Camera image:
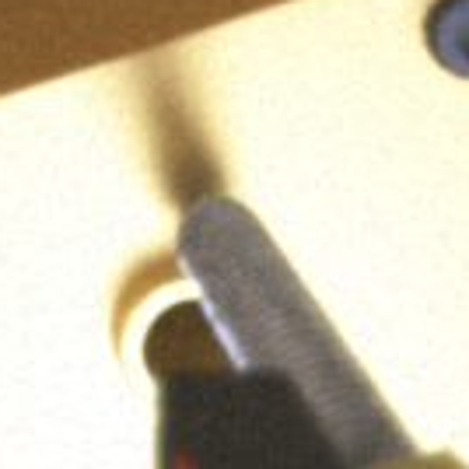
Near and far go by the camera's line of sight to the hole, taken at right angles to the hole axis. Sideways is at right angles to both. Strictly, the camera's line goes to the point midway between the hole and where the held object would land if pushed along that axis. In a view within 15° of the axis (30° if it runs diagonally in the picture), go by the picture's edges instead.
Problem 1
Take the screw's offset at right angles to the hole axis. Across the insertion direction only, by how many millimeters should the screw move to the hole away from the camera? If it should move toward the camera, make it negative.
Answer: +6 mm
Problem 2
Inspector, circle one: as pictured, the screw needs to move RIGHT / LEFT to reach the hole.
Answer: Left
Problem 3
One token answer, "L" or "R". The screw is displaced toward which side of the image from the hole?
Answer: R
